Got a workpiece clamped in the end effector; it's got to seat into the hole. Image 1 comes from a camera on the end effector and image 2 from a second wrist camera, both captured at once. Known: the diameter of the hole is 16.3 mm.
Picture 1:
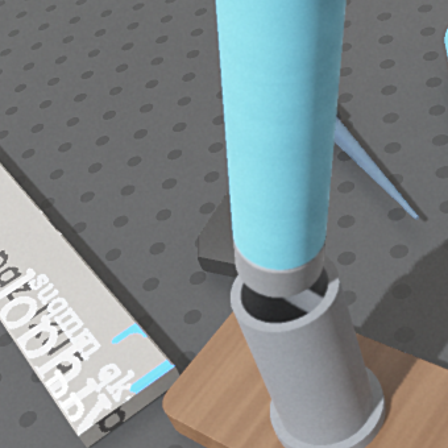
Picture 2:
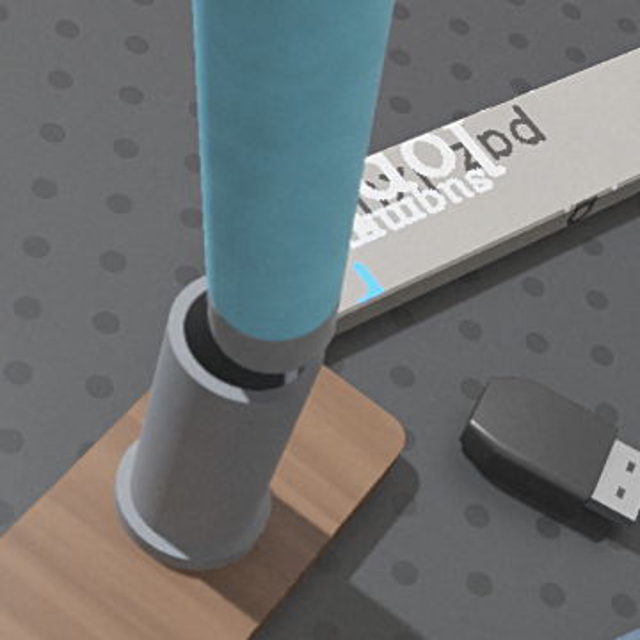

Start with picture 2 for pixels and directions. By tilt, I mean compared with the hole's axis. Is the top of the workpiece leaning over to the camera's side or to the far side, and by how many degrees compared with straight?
To the camera's side, 16 degrees.
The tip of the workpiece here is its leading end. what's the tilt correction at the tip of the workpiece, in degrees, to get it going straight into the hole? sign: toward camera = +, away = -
+16°
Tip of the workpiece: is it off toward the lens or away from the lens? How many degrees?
Away from the lens, 16°
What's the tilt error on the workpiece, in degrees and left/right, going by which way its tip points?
7° right
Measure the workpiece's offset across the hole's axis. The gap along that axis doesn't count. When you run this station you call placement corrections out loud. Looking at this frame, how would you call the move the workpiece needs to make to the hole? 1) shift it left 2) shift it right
1
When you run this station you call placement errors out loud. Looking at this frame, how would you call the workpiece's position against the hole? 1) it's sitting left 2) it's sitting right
2
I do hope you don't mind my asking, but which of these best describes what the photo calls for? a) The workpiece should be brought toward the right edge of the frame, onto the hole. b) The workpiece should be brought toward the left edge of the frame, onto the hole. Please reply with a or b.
b
